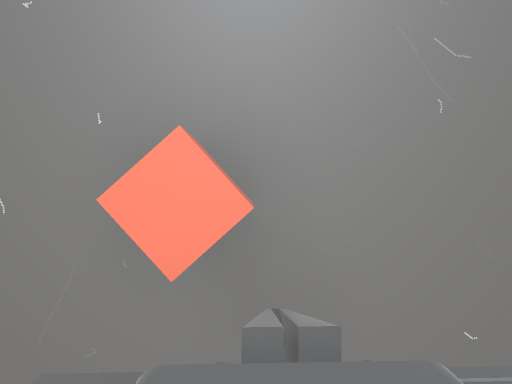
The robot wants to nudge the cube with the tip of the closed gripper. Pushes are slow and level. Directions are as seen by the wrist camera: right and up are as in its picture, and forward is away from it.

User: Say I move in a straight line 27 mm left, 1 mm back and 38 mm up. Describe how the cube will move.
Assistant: It slides along with almost no turn.

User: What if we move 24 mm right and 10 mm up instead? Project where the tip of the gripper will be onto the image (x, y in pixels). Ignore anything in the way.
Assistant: [334, 298]

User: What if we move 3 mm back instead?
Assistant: [275, 325]

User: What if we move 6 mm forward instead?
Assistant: [274, 317]
